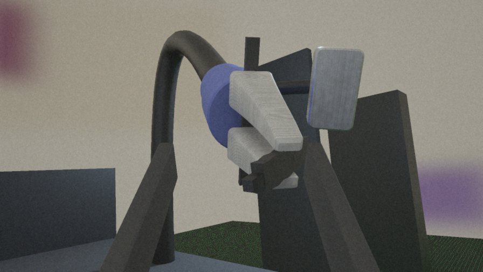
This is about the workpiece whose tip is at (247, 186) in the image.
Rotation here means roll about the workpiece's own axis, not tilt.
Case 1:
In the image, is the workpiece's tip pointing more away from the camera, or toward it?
Toward
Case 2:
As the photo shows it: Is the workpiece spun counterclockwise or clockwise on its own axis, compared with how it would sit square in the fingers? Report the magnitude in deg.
13 degrees counterclockwise
